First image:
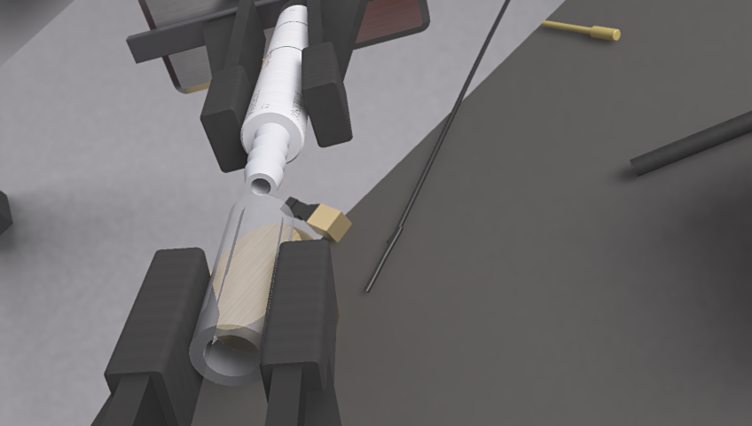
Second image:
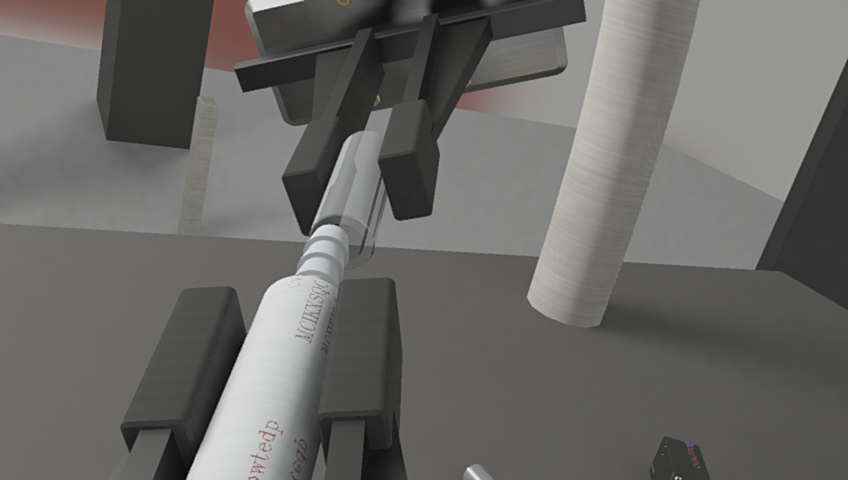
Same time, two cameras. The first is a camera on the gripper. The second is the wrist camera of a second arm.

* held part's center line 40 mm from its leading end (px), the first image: (232, 352)
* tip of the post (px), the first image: (260, 187)
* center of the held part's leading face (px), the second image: (341, 242)

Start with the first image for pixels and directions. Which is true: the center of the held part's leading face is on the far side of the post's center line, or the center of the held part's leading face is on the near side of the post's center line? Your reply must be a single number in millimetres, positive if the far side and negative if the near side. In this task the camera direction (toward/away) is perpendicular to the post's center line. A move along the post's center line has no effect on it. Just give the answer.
4.3

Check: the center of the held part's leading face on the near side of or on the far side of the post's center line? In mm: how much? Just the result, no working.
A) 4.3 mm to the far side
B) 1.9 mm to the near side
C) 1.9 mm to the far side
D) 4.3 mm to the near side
A
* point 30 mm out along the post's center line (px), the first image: (240, 270)
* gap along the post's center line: 6.1 mm
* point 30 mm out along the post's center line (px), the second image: (354, 170)
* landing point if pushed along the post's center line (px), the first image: (265, 205)
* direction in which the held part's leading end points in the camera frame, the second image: [-0.08, 0.53, -0.84]
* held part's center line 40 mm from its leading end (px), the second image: (368, 157)
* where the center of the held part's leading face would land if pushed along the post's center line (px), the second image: (336, 259)
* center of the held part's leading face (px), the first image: (261, 220)
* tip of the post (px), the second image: (331, 239)
